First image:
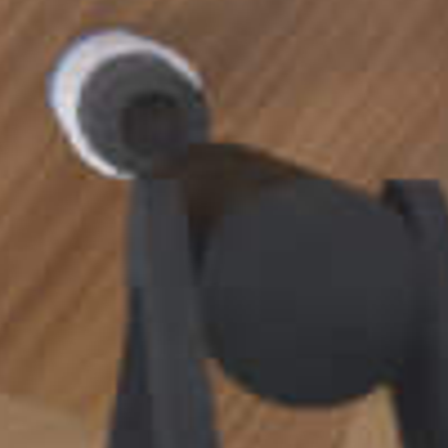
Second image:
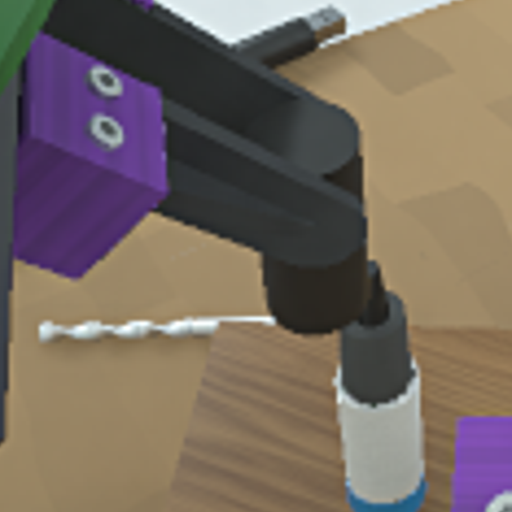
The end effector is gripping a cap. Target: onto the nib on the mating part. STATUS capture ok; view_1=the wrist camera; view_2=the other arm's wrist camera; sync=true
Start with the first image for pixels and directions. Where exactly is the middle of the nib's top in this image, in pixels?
(164, 134)

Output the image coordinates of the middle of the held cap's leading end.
(216, 229)

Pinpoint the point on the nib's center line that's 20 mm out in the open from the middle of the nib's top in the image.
(193, 158)

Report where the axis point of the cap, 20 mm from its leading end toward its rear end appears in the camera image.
(266, 264)

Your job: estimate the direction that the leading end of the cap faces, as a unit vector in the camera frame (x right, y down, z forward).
[0.02, -0.10, 0.99]

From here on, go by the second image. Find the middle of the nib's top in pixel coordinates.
(367, 267)

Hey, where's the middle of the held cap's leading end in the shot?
(318, 296)

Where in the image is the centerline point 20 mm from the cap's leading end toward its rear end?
(309, 207)

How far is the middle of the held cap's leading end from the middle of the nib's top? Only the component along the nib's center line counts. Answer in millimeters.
0 mm

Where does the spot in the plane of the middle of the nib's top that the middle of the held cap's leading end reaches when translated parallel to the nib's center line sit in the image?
(318, 298)

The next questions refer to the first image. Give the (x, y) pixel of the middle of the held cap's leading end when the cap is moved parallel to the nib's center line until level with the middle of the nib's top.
(215, 229)

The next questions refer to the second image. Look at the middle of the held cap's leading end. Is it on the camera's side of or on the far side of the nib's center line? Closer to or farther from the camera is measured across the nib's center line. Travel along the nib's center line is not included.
Camera's side

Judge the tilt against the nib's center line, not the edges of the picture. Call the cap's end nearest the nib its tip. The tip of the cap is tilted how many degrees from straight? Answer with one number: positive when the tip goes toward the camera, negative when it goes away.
-3°

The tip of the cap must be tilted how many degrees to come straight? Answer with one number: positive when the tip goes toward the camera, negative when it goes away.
+3°

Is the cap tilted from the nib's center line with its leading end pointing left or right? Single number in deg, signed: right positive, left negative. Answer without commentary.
-1

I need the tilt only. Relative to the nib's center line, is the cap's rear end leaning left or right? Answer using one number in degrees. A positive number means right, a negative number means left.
1

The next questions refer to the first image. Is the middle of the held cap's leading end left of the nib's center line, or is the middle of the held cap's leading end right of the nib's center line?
Right

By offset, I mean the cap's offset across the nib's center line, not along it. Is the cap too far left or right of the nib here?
right
